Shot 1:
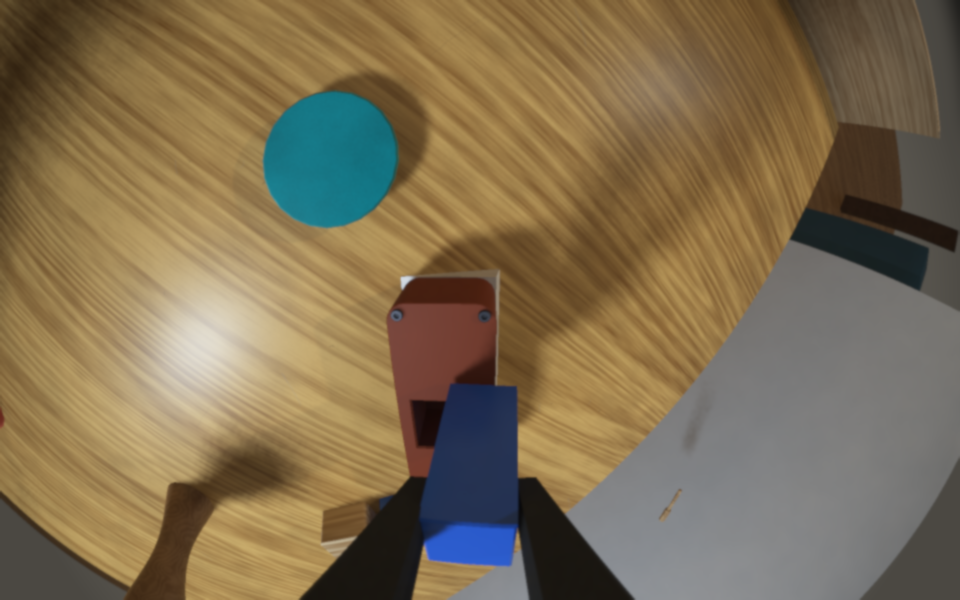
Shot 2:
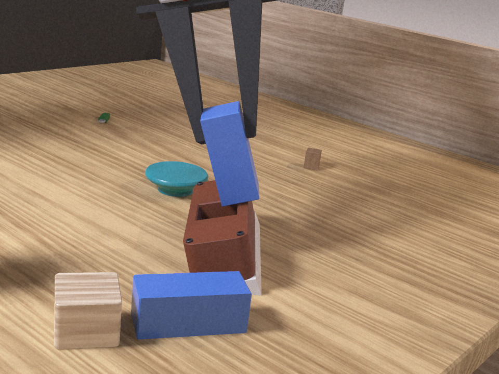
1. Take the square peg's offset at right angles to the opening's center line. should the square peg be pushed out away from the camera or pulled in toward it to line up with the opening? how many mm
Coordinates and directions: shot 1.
pushed out away from the camera, 16.3 mm
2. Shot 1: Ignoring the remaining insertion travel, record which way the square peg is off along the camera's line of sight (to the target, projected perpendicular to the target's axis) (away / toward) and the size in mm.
Toward, 16.3 mm
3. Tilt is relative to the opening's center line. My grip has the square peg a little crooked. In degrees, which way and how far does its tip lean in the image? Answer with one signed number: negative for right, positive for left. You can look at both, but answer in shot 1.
-3°
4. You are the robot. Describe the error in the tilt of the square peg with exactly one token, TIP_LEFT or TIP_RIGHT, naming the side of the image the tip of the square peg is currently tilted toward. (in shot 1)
TIP_RIGHT
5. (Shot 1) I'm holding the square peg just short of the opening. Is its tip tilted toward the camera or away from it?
Toward the camera.
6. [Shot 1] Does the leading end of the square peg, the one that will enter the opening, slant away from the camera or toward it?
toward
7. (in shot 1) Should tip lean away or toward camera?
away
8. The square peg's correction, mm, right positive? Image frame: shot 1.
-18.3 mm
